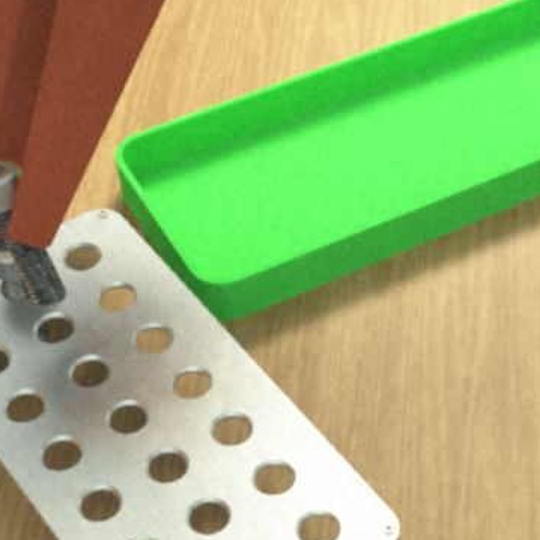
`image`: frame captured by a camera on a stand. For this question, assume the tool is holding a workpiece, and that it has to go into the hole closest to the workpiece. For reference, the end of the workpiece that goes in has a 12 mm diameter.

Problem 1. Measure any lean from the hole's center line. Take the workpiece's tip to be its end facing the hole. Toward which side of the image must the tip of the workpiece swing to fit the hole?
Left

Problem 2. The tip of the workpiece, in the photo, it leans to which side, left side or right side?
right

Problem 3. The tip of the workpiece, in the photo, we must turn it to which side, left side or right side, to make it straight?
left

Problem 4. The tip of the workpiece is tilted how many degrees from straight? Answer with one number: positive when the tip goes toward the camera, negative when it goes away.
+17°

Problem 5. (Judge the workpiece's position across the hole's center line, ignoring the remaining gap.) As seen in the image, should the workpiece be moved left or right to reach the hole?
Left

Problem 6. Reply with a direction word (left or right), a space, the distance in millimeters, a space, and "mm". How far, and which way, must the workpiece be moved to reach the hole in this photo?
left 1.5 mm

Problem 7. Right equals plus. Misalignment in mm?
1.5 mm

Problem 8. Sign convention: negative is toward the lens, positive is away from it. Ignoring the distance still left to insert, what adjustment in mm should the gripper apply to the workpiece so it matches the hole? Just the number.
2.0

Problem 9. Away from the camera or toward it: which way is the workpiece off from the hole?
toward
